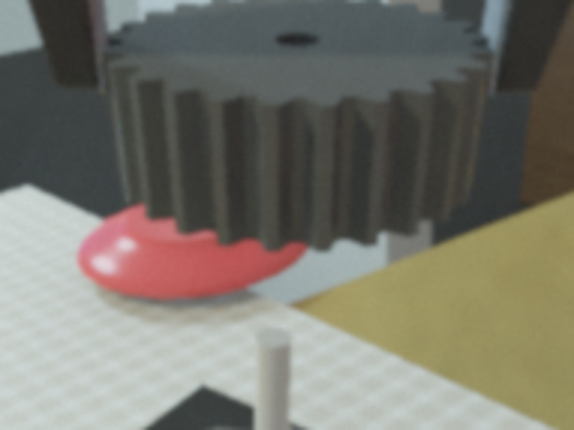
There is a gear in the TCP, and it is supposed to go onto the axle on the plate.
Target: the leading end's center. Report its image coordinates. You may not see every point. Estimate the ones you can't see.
[295, 170]

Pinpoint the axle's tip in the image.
[273, 336]

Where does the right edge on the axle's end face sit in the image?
[292, 337]

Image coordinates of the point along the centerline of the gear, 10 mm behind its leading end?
[296, 92]

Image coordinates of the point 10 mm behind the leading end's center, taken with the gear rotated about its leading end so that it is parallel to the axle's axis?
[298, 92]

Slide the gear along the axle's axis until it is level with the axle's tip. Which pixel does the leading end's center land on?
[292, 290]

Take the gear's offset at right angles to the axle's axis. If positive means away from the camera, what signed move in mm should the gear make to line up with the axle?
-12.9 mm

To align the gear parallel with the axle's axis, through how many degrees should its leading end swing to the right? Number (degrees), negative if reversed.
-1

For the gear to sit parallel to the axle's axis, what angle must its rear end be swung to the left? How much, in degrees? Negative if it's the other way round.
-1

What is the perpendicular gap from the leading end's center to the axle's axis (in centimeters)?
1.32
